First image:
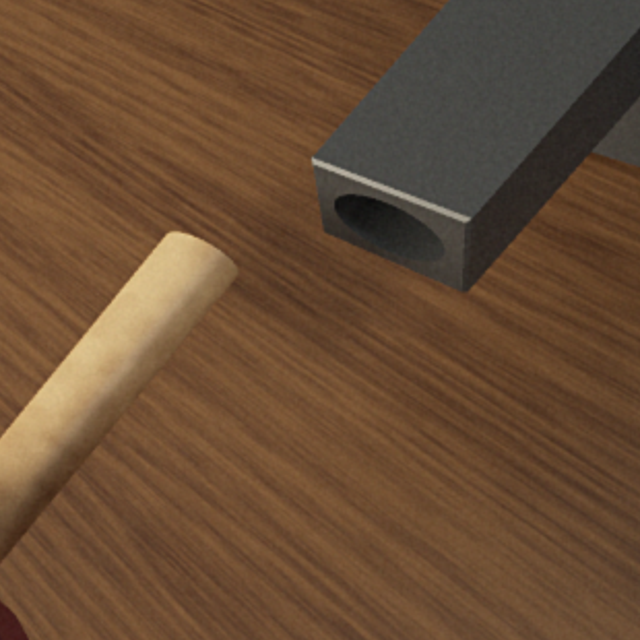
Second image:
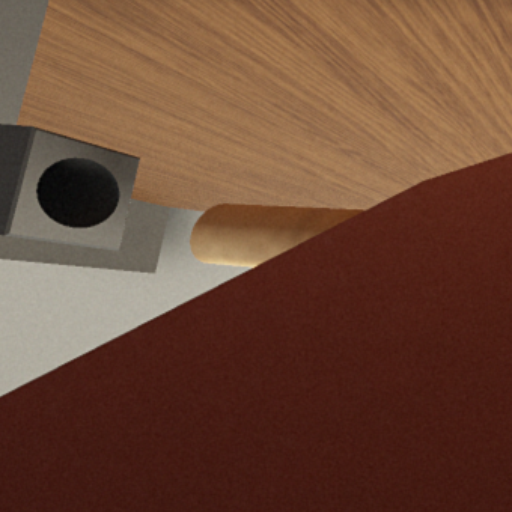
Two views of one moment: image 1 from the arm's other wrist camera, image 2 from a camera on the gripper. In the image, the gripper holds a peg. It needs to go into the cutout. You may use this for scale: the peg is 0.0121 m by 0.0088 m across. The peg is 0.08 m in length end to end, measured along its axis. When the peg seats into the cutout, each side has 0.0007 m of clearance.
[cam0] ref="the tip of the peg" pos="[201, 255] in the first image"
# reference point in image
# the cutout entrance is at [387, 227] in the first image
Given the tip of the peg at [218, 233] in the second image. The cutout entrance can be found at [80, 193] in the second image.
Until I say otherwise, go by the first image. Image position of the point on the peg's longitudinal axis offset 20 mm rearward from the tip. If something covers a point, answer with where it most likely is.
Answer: [97, 381]
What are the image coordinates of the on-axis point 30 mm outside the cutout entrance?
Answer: [214, 425]
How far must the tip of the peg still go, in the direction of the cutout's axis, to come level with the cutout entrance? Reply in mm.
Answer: 13.6 mm
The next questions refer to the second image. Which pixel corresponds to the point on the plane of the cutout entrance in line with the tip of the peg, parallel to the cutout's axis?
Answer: [154, 224]
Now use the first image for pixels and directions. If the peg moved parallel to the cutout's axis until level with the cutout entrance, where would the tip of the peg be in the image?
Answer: [274, 170]
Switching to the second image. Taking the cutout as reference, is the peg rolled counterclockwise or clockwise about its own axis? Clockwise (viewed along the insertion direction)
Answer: counterclockwise
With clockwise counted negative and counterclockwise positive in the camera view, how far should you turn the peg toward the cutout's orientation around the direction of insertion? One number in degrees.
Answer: -30°
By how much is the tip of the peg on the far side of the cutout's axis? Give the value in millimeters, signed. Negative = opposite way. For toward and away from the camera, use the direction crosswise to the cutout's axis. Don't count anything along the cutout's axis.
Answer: 14.4
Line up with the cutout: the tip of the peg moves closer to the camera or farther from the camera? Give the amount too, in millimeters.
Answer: 14.4 mm closer
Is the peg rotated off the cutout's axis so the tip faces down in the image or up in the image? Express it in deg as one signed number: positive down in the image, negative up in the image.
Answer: 3
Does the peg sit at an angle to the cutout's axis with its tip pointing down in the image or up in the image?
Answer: down
